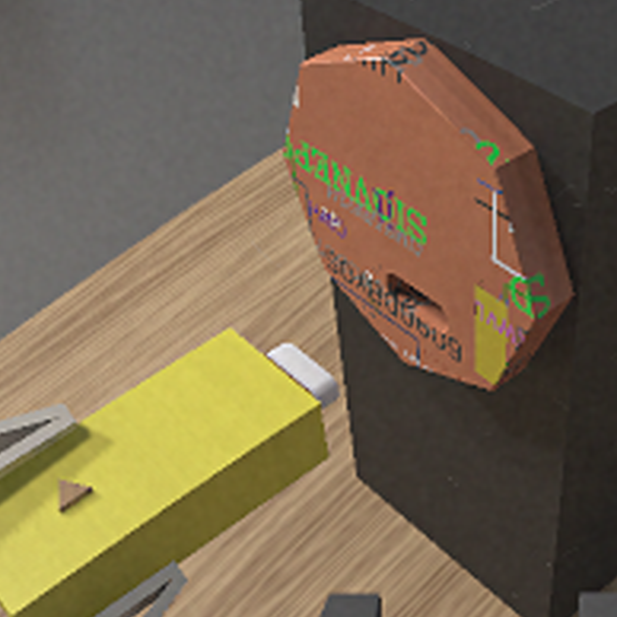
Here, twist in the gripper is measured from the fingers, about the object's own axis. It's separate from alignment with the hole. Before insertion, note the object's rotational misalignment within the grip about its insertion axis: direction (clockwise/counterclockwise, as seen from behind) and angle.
Counterclockwise, 30.6°

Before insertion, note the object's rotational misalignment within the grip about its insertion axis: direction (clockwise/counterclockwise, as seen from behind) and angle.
Counterclockwise, 30.6°

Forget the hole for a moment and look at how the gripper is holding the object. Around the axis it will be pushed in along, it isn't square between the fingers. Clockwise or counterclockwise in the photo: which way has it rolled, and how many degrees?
counterclockwise, 30.6 degrees

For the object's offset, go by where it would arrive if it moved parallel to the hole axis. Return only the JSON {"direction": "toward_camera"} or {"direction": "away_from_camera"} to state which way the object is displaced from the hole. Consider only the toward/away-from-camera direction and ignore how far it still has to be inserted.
{"direction": "away_from_camera"}
